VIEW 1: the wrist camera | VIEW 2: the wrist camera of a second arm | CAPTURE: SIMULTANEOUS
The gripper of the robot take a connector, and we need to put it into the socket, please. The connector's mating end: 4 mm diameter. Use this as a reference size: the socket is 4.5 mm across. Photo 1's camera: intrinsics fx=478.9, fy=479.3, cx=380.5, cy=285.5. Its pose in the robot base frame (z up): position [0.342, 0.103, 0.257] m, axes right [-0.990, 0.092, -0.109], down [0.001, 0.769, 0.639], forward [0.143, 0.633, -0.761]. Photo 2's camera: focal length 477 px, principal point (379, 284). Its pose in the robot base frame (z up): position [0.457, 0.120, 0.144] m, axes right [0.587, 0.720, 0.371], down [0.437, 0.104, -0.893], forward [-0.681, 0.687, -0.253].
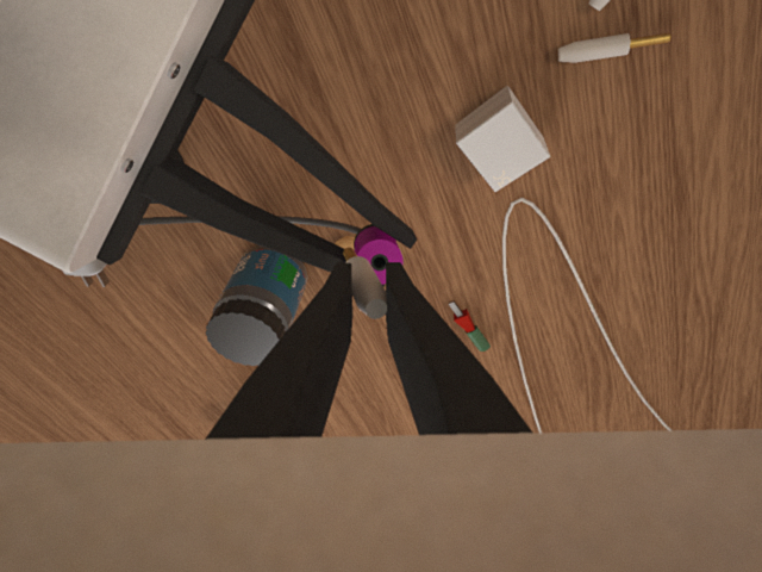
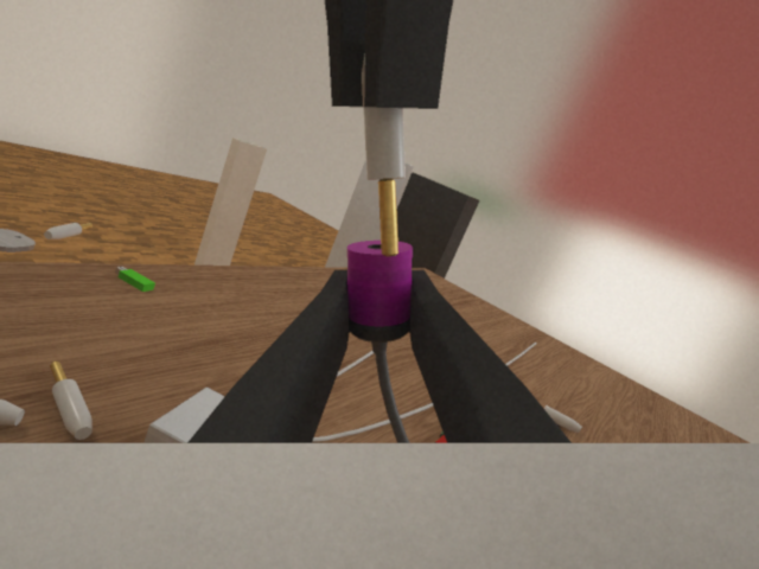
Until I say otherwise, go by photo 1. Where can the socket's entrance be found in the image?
(379, 262)

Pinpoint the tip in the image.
(348, 252)

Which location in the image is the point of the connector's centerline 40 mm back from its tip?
(370, 297)

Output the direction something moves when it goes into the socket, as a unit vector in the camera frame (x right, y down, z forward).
[-0.09, -0.36, 0.93]

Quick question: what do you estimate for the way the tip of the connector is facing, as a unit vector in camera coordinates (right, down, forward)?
[-0.21, -0.38, 0.90]

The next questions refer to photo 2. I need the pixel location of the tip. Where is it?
(389, 255)

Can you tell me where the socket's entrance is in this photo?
(379, 246)

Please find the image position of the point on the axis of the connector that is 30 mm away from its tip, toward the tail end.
(383, 124)

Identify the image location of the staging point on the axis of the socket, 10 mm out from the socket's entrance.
(379, 208)

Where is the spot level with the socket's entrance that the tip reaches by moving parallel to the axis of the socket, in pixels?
(389, 257)

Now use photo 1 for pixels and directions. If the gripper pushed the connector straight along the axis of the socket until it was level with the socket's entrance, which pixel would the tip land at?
(348, 251)

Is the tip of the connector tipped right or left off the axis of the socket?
left

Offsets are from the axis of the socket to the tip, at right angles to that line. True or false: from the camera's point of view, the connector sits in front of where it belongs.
True

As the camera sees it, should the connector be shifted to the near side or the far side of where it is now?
the far side

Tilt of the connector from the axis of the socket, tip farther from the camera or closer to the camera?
closer

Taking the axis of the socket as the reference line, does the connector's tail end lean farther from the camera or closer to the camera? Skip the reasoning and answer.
farther

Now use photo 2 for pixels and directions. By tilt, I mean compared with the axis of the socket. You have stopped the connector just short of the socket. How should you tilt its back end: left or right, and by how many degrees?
Right, 3°

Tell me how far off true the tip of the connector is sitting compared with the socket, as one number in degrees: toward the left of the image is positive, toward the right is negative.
-3°

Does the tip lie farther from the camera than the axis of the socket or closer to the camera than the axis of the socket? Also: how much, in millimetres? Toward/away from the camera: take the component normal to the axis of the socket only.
closer, 11.5 mm

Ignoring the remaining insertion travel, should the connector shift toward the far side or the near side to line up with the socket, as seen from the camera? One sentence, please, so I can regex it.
It should shift toward the far side.
